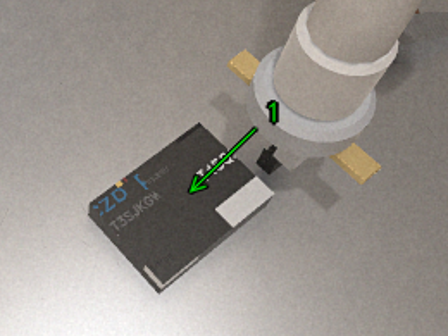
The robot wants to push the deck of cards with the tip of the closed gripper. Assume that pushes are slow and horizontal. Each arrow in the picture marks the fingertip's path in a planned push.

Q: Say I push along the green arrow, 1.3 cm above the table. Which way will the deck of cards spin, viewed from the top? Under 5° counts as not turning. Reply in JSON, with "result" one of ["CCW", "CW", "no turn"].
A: {"result": "no turn"}
